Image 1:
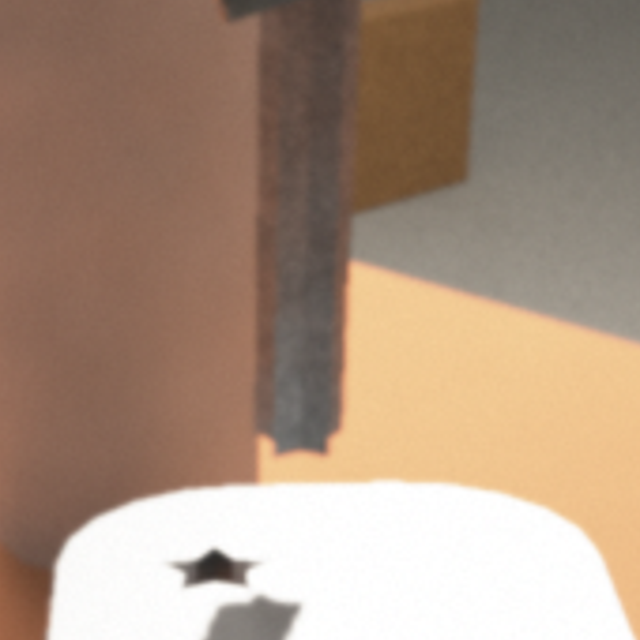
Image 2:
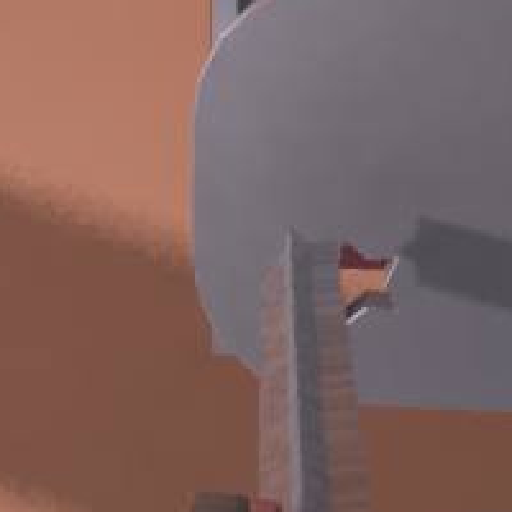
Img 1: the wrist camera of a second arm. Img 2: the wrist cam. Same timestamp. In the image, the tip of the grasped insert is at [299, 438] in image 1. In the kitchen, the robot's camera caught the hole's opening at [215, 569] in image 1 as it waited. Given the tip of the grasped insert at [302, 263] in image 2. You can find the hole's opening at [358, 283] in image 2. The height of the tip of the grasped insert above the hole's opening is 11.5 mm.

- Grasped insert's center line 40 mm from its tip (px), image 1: [310, 38]
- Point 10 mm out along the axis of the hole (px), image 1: [215, 477]
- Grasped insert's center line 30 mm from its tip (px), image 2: [314, 443]
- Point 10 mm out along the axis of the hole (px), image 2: [353, 329]
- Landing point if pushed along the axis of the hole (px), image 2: [312, 216]
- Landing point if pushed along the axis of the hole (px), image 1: [296, 543]
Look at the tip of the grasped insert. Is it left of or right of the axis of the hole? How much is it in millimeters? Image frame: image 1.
Right, 8.3 mm
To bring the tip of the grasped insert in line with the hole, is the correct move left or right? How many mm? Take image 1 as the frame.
Left, 8.3 mm
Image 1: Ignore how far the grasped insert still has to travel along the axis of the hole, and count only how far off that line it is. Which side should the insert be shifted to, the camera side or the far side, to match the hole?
The camera side, 6.1 mm.
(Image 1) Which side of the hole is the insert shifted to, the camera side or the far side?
The far side, 6.1 mm.
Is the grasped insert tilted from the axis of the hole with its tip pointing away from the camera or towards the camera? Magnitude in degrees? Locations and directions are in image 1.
Away, 7.9°
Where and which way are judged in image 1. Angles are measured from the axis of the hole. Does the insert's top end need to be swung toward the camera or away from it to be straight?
The top end needs to be swung away from the camera.
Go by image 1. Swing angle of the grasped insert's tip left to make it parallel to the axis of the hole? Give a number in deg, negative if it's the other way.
-0.1
